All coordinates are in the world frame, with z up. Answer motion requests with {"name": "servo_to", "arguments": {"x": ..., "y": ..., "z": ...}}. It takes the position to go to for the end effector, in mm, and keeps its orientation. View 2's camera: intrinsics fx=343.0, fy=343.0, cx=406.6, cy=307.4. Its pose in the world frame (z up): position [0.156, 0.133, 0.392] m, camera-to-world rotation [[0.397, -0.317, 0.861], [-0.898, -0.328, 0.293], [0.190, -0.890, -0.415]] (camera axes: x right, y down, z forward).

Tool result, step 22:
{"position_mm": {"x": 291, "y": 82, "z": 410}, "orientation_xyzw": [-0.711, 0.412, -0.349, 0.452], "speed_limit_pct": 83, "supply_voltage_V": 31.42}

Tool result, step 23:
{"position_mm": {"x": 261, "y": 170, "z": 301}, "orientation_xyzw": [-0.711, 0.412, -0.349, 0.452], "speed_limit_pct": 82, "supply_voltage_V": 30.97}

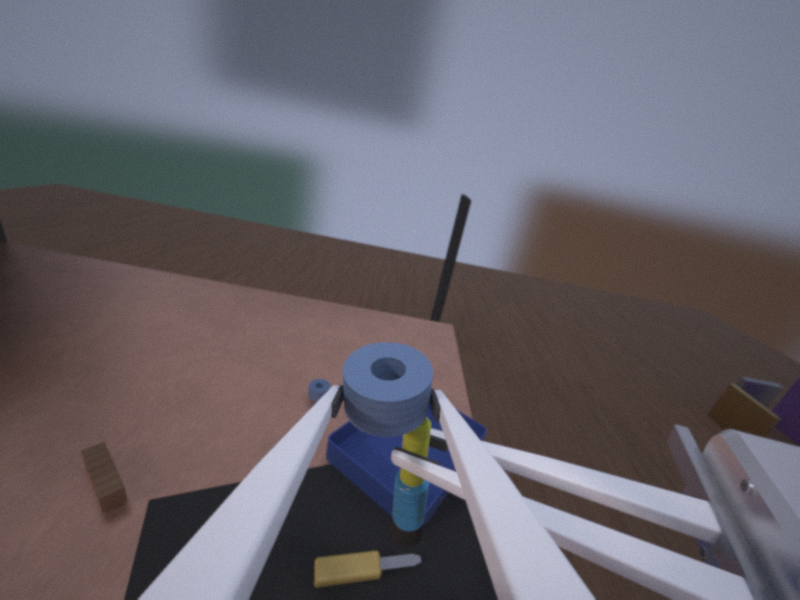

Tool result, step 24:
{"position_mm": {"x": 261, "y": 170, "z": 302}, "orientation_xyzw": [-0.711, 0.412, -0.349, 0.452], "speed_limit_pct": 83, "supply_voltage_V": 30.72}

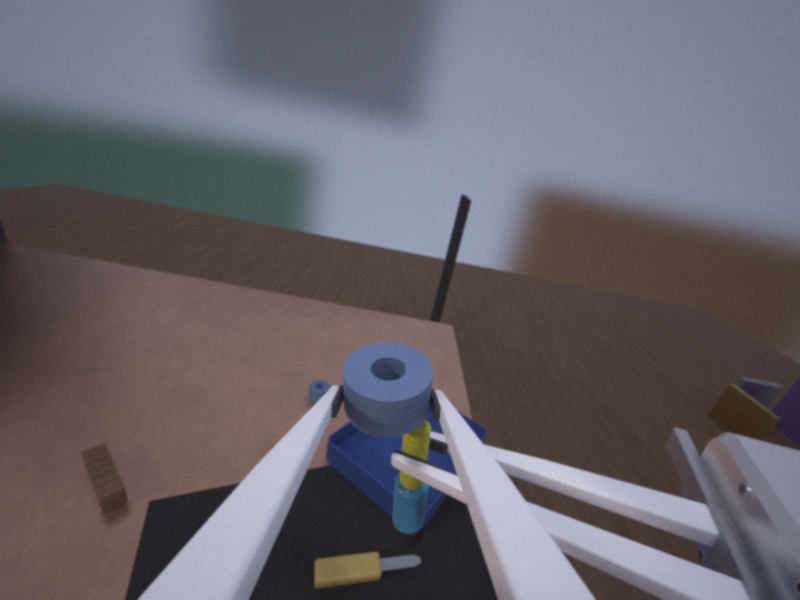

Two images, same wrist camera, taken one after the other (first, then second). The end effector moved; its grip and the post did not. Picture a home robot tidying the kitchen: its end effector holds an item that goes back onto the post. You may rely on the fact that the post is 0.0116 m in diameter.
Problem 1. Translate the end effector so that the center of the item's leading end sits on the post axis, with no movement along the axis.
{"name": "servo_to", "arguments": {"x": 268, "y": 158, "z": 304}}
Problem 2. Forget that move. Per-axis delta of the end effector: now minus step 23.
{"x": 0, "y": 0, "z": 1}
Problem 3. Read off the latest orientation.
[-0.711, 0.412, -0.349, 0.452]
